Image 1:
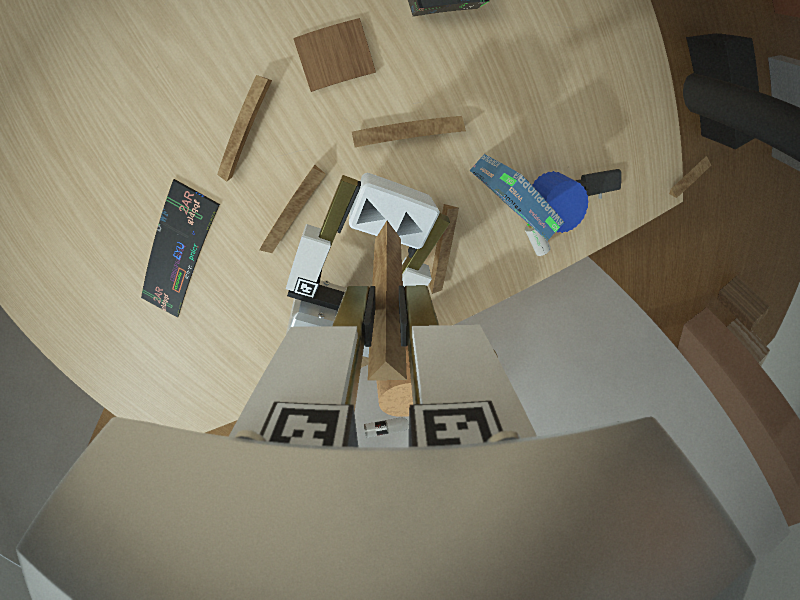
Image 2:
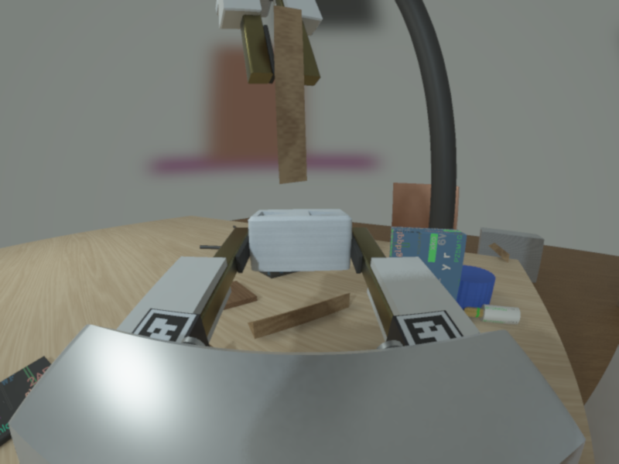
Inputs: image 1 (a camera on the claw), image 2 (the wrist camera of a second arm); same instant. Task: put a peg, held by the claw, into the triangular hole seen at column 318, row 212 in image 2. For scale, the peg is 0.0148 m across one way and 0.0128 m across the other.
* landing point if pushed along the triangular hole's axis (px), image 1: (385, 221)
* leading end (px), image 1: (387, 232)
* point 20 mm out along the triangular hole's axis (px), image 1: (412, 241)
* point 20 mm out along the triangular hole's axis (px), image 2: (318, 174)
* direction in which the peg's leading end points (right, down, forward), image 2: [0.03, 0.93, 0.37]
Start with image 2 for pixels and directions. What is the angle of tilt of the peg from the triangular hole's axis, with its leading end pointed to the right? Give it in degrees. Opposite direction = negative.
1
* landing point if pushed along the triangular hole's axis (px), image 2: (290, 213)
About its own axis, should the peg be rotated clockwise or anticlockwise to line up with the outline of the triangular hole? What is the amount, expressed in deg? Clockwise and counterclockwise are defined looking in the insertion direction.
anticlockwise, 6°
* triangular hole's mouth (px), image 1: (407, 226)
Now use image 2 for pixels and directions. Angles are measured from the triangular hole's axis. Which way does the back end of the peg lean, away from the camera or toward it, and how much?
Toward the camera, 9 degrees.
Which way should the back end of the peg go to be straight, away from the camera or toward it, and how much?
Away from the camera, 9 degrees.
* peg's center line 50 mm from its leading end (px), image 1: (387, 294)
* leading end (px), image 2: (290, 181)
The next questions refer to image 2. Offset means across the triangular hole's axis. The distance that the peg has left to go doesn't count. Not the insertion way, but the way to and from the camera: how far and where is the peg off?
1.8 mm too close to the camera
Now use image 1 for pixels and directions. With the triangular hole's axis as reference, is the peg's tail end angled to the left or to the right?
left
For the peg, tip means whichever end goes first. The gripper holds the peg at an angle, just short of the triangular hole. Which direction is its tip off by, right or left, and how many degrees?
Right, 7 degrees
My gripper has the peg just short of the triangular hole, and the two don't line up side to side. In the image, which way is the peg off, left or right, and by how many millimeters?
Left, 12.5 mm
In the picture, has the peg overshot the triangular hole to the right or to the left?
It has overshot to the left.
